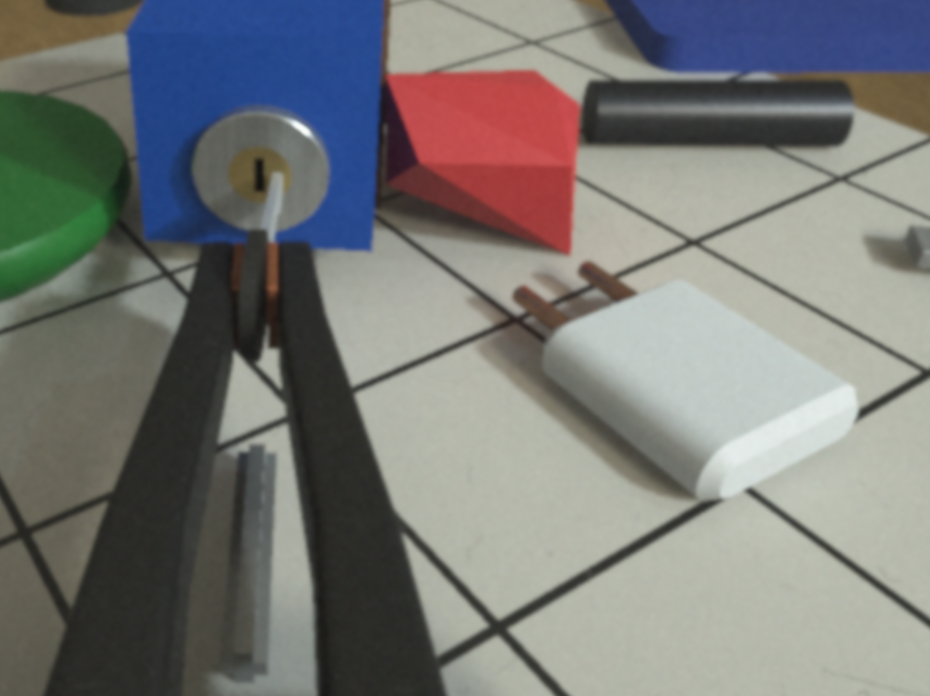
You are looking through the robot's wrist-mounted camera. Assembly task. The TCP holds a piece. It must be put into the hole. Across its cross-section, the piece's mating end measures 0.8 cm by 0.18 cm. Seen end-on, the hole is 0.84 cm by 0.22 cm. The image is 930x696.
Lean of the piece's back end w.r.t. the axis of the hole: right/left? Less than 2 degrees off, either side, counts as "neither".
neither

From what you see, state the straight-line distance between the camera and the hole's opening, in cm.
22.5 cm

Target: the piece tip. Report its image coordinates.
(278, 181)

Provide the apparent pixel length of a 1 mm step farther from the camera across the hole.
4.0

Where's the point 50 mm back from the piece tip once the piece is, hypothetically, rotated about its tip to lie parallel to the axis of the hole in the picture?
(250, 323)

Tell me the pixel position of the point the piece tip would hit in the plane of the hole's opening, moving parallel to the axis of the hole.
(279, 178)

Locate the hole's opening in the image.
(259, 175)

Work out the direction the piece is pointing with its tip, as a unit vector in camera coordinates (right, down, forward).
[0.14, -0.52, 0.84]

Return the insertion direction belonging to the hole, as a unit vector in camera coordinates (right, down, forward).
[0.14, -0.52, 0.84]

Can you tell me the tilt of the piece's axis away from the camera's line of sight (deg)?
30 degrees

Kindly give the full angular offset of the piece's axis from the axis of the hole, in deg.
0 degrees
